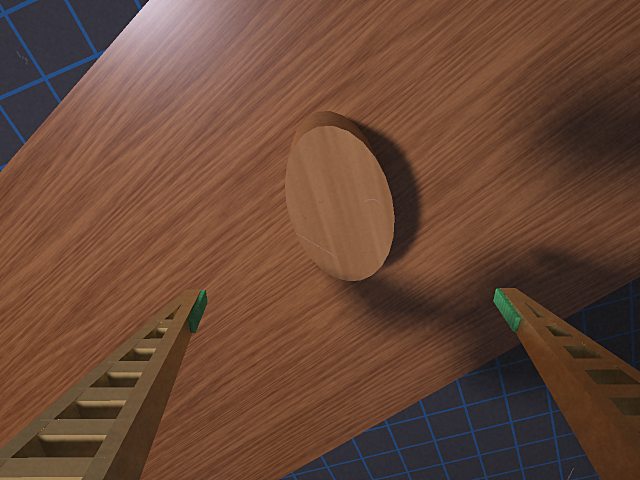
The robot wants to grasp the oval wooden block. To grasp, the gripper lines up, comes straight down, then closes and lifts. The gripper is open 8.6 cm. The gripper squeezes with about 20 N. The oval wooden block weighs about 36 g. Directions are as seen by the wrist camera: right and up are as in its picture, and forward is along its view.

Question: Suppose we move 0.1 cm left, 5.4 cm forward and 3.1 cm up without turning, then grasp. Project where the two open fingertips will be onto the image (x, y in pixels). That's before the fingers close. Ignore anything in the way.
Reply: (238, 206) and (438, 205)

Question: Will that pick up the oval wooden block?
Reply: Yes.
